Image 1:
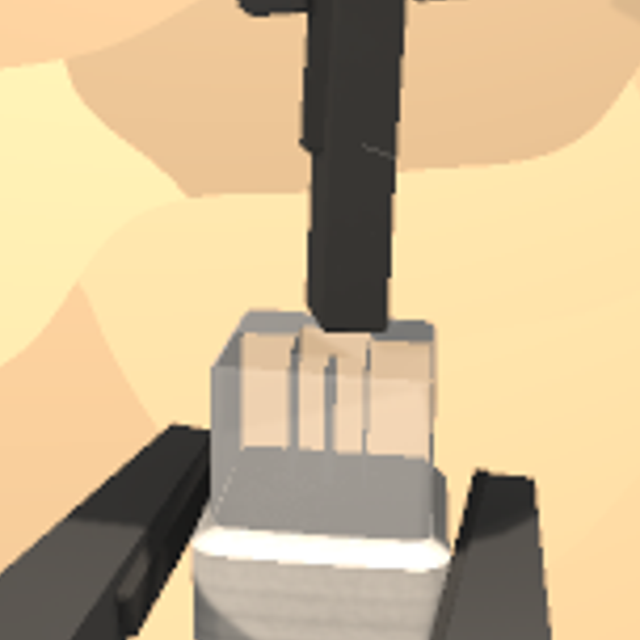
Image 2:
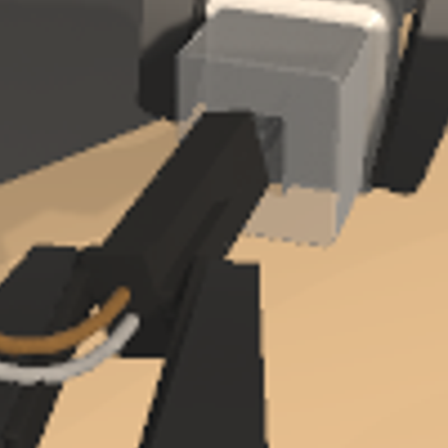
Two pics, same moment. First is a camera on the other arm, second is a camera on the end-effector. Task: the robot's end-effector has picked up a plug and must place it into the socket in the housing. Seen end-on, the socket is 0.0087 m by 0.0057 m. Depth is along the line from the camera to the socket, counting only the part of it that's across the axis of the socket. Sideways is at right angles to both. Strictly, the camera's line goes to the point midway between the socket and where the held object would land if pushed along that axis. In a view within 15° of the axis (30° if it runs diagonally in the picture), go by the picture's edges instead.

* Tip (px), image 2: (237, 147)

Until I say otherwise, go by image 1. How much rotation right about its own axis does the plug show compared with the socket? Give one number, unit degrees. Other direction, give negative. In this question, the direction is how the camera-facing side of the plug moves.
14
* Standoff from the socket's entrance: 2.2 mm

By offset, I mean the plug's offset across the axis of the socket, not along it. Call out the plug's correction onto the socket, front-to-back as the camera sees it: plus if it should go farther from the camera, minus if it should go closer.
+1.7 mm

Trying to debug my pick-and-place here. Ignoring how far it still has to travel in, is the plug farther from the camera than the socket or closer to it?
Closer
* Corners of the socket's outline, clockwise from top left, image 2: (227, 109), (284, 118), (282, 197), (226, 187)
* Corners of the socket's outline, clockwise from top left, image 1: (301, 326), (370, 331), (365, 359), (289, 353)
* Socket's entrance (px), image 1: (331, 342)
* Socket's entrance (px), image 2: (255, 153)
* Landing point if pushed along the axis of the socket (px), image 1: (344, 348)

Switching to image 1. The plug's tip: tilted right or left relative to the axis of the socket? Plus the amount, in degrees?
0 degrees
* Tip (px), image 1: (345, 320)
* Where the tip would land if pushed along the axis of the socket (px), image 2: (244, 137)

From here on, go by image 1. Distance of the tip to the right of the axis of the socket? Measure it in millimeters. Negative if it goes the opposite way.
1.0

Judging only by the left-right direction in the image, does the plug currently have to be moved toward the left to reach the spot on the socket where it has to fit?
Yes
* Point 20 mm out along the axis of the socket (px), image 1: (344, 87)

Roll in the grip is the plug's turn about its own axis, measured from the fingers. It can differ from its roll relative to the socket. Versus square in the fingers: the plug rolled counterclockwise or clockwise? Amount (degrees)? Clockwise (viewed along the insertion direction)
13 degrees counterclockwise
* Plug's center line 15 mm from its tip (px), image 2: (185, 224)

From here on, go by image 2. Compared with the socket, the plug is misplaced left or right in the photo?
Left

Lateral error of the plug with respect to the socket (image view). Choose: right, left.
Left

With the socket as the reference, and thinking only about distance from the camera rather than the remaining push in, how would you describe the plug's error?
Closer to the camera than the target
